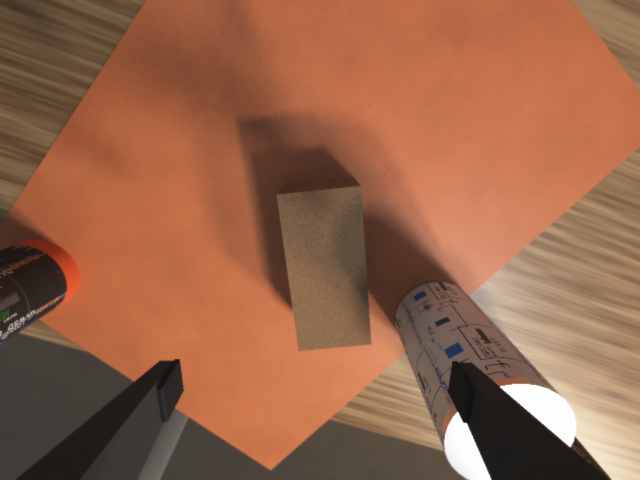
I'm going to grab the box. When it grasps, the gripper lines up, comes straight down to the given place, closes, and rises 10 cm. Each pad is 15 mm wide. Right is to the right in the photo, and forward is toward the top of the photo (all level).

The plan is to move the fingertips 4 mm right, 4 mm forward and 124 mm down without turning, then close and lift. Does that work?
Yes.

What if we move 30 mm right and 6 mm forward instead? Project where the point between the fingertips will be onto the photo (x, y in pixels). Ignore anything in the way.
[392, 361]

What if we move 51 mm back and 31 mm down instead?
[317, 415]

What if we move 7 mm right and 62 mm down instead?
[328, 302]

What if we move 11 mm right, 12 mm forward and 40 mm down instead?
[338, 301]

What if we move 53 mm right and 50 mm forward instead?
[463, 259]

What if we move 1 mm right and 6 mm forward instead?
[317, 362]
